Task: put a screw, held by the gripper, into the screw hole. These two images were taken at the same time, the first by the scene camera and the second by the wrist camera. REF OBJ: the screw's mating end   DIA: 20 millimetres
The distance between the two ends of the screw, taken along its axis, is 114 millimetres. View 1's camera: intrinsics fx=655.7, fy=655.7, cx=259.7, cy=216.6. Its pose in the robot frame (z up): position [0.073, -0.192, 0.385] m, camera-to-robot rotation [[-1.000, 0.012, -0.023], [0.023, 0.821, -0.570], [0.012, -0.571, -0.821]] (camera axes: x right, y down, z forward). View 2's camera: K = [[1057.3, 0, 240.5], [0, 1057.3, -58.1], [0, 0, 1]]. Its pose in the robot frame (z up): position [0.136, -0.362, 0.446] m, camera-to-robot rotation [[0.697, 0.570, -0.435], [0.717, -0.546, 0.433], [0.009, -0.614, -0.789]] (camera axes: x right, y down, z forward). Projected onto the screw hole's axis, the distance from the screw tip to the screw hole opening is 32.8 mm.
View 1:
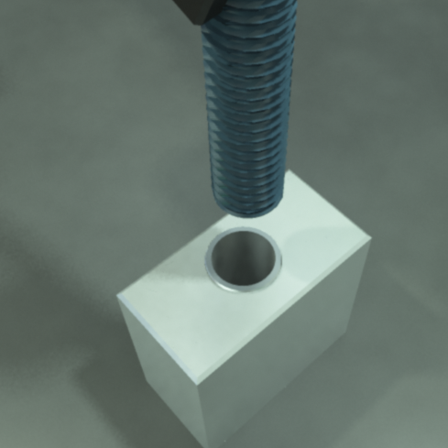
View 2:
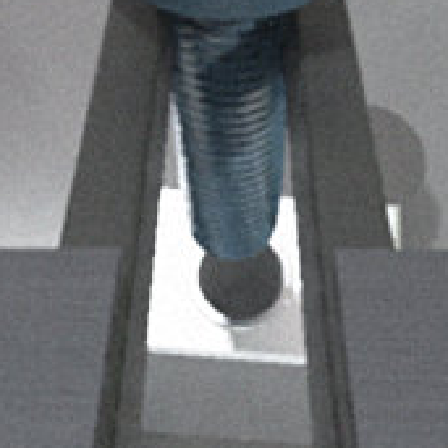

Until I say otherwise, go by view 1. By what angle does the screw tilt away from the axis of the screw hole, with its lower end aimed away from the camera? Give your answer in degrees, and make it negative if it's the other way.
0
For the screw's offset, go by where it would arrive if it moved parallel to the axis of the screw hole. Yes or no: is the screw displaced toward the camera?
No
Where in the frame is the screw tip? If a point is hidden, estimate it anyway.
(247, 191)
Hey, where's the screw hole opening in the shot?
(243, 257)
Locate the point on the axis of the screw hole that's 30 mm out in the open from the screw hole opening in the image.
(242, 201)
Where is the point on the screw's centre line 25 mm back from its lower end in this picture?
(247, 129)
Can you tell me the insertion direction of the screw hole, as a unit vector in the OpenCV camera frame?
[-0.01, 0.57, 0.82]
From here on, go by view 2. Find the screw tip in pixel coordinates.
(231, 216)
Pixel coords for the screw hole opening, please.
(240, 275)
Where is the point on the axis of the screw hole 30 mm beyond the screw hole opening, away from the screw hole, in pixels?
(241, 222)
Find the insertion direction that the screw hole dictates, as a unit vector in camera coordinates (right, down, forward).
[-0.01, 0.61, 0.79]
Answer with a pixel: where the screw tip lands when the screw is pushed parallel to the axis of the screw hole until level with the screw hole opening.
(231, 274)
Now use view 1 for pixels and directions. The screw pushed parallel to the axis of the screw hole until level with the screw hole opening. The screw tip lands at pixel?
(248, 253)
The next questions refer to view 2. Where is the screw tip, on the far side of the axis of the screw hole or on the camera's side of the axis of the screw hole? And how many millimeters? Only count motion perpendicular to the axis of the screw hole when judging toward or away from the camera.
0.1 mm to the far side
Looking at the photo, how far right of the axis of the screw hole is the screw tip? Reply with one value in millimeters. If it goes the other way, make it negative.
-2.0
